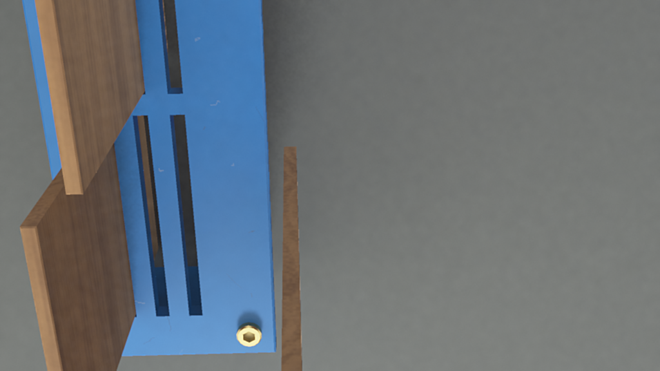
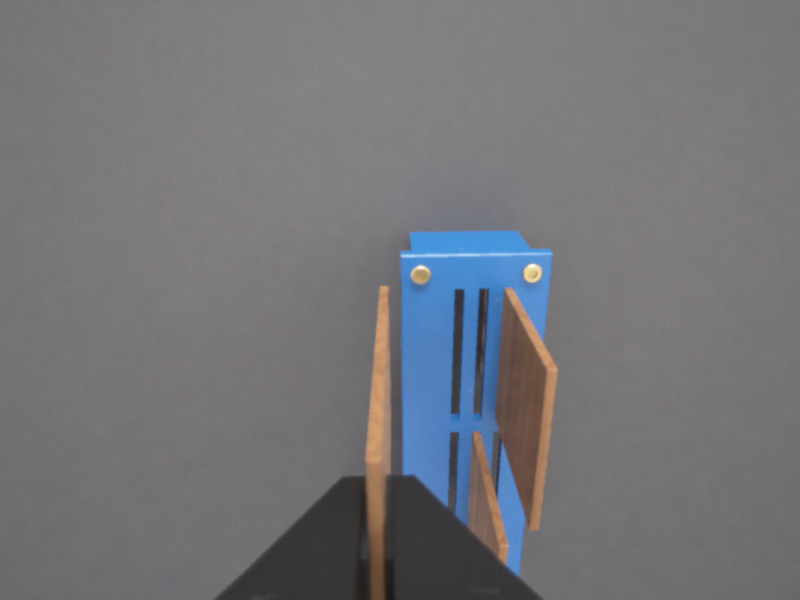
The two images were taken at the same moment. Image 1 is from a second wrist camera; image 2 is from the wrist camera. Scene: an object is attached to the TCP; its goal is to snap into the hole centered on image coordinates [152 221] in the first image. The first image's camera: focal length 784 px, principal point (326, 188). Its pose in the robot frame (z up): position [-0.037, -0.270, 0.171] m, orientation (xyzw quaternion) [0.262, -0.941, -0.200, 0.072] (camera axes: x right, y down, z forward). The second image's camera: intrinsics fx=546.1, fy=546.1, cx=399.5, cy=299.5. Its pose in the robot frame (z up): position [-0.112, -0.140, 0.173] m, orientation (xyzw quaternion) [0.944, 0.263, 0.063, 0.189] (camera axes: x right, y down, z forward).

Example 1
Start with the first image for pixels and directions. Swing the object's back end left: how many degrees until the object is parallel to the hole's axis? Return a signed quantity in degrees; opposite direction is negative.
1
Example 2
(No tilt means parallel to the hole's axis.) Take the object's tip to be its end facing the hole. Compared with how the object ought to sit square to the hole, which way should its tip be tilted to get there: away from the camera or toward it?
Away from the camera
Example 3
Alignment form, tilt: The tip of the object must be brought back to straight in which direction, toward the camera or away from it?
The tip must be brought back 2° away from the camera.
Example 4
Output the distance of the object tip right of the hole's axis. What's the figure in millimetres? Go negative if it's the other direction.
28.2
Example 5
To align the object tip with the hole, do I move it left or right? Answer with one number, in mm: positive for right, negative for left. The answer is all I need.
-28.2
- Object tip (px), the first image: (293, 250)
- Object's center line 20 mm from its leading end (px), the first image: (294, 309)
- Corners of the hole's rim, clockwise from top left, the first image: (132, 115), (147, 115), (169, 316), (156, 316)
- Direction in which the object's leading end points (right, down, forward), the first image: [-0.04, -0.45, 0.89]
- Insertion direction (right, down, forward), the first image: [-0.03, -0.41, 0.91]
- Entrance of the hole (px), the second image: (480, 358)
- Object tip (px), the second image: (385, 359)
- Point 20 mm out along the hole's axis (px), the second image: (492, 395)
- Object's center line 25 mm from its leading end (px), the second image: (384, 406)
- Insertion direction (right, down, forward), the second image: [-0.02, -0.39, 0.92]
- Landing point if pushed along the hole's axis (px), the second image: (385, 348)
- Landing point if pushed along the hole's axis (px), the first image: (293, 235)
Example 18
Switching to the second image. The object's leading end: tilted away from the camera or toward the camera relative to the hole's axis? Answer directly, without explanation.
Away
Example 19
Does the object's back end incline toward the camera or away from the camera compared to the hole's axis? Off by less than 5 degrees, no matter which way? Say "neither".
neither
